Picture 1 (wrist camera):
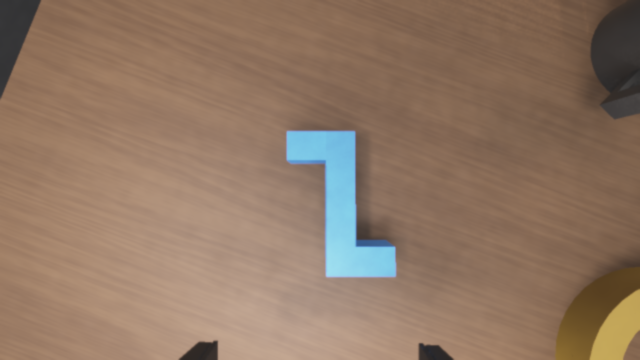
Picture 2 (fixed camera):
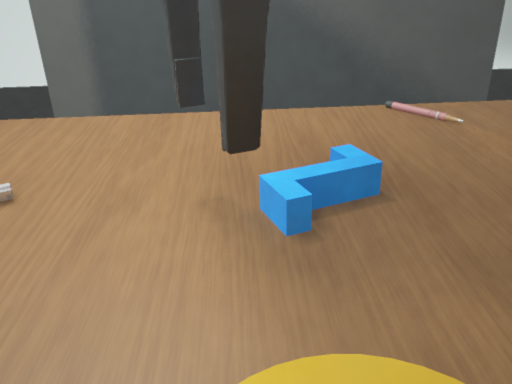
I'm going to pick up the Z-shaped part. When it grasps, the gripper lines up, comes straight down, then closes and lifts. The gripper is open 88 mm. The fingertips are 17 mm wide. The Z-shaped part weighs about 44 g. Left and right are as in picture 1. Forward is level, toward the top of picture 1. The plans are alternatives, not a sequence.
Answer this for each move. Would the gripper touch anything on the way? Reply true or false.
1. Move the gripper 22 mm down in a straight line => false
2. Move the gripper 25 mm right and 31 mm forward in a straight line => false
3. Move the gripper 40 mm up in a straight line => false
